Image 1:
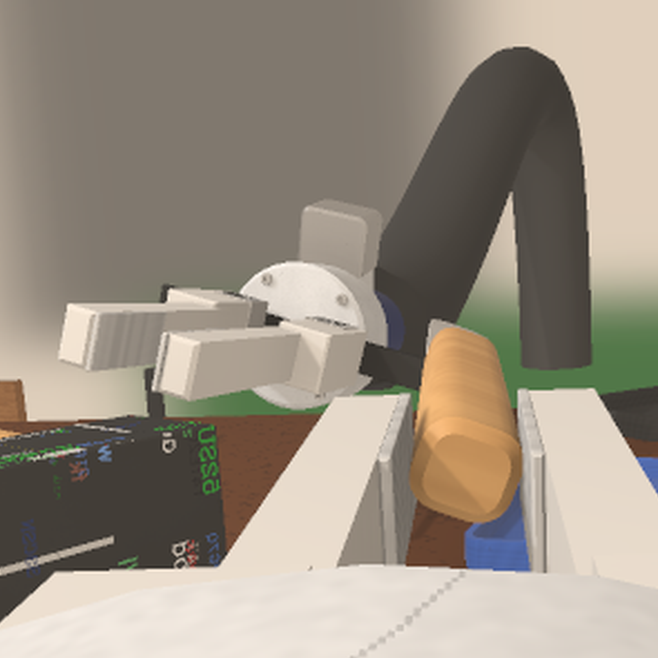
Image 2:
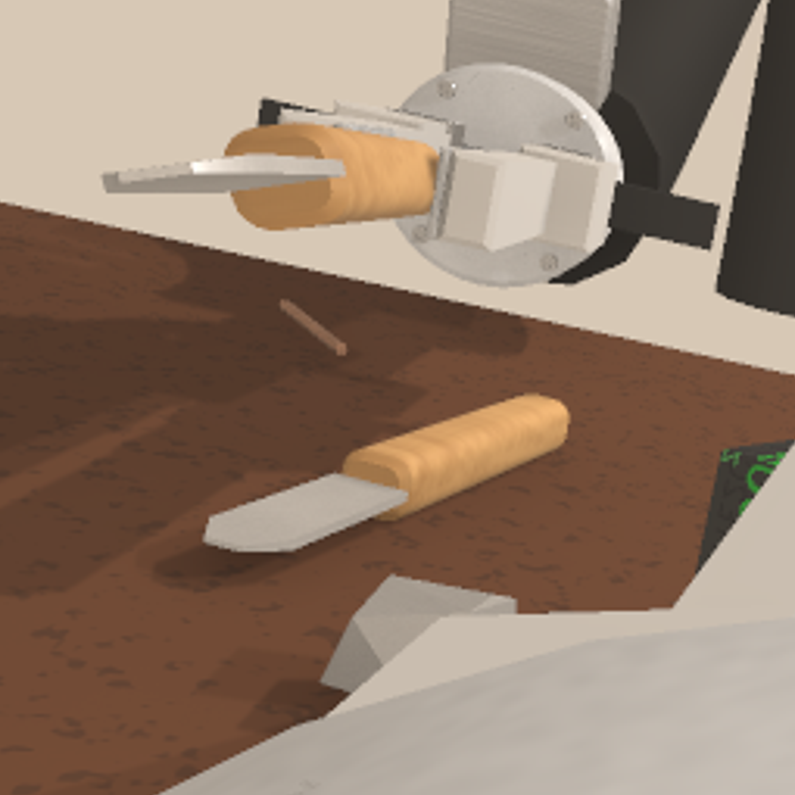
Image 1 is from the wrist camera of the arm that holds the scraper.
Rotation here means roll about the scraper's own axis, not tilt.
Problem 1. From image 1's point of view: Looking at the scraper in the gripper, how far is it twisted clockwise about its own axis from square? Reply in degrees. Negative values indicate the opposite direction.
22
